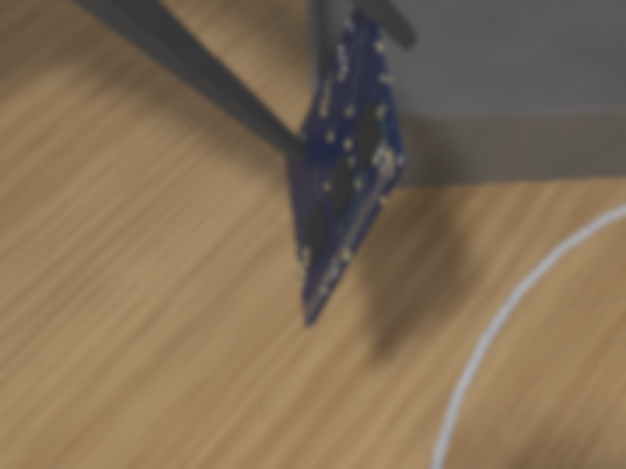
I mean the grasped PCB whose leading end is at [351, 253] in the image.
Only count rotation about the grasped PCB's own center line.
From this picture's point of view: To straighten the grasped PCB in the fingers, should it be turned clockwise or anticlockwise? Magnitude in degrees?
clockwise, 15.1 deg
